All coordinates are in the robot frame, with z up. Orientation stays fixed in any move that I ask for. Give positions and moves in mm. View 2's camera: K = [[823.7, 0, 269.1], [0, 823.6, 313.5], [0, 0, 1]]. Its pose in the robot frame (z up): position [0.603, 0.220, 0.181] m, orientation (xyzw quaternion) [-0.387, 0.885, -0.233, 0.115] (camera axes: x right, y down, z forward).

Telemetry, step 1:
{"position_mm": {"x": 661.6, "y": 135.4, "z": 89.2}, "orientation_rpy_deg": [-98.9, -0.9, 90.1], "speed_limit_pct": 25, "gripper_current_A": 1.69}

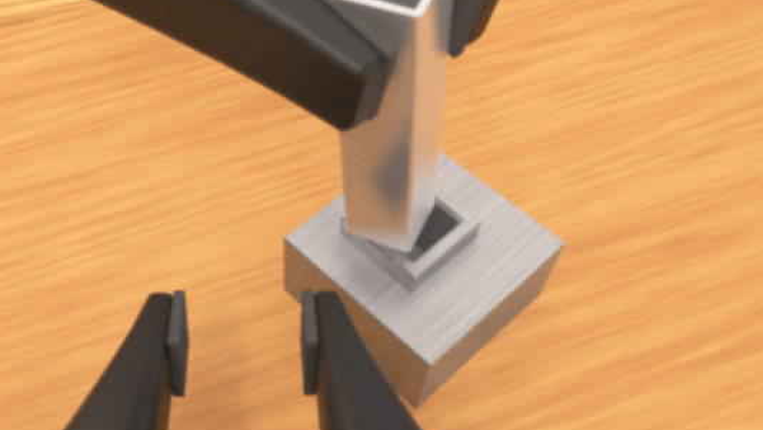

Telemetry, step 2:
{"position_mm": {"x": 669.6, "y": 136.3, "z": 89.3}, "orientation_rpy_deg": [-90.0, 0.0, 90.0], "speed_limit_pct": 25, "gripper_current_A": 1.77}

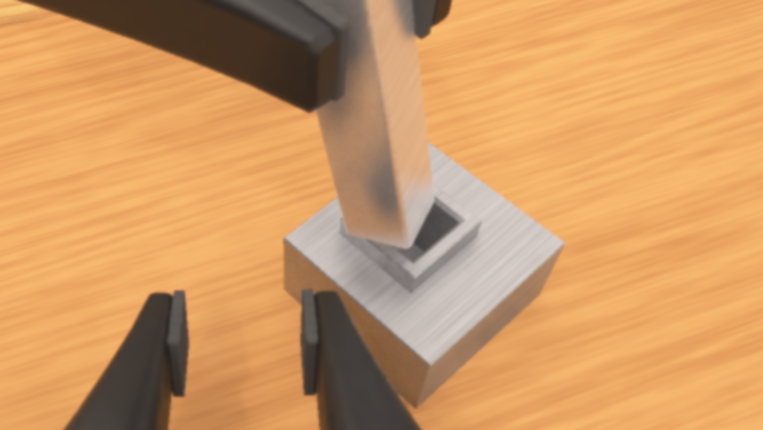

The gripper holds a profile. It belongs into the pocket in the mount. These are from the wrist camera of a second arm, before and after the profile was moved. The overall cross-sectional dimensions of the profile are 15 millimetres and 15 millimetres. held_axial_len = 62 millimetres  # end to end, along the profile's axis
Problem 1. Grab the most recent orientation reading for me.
[-90.0, 0.0, 90.0]

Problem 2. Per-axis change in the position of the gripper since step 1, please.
{"x": 8.0, "y": 0.9, "z": 0.1}

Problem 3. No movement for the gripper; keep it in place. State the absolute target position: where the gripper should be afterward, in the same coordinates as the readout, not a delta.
{"x": 669.6, "y": 136.3, "z": 89.3}

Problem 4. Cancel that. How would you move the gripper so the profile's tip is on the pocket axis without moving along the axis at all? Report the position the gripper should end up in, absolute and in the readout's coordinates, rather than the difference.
{"x": 668.1, "y": 130.3, "z": 89.3}
